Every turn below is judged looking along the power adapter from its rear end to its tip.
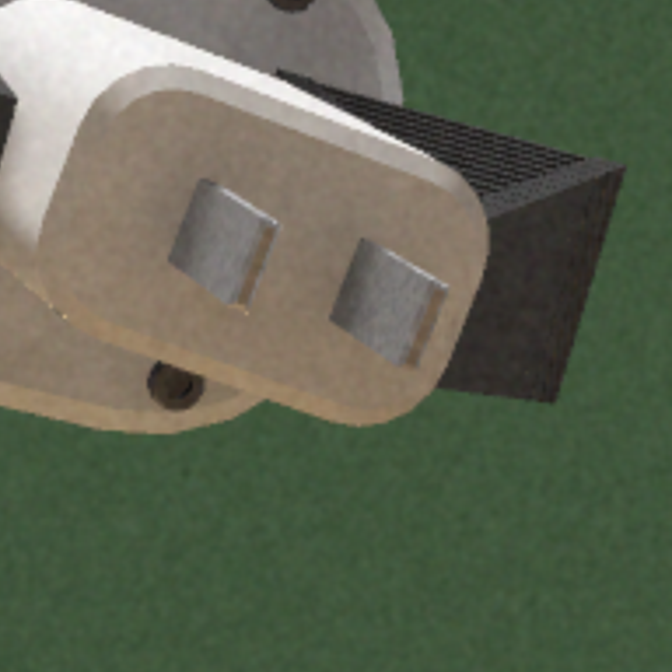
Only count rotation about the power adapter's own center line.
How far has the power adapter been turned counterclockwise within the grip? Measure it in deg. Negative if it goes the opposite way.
5
